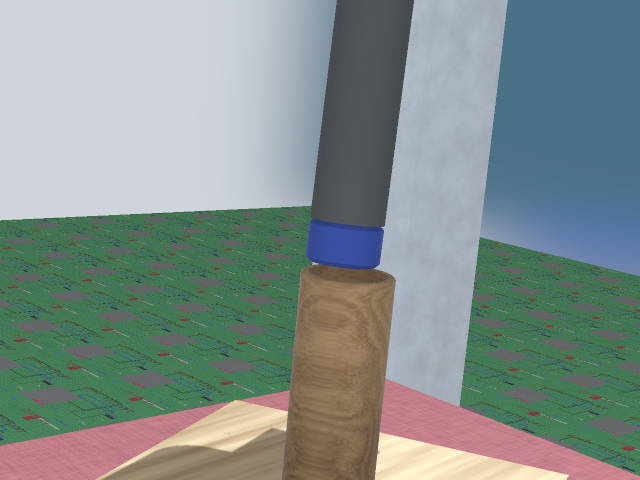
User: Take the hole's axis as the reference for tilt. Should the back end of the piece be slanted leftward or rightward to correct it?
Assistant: It should be slanted leftward.

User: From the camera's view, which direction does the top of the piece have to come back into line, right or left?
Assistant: Left

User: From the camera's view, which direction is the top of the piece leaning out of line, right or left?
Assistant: Right

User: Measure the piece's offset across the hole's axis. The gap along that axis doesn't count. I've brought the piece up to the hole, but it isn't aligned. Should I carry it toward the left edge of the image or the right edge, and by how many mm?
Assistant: The right edge, 1.6 mm

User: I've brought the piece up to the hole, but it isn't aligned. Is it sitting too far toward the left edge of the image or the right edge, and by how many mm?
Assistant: The left edge, 1.6 mm

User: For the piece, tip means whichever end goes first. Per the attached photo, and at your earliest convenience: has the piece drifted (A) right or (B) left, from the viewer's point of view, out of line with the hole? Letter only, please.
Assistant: B

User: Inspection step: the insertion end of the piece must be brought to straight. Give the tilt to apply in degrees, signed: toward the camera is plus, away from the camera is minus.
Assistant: -4°
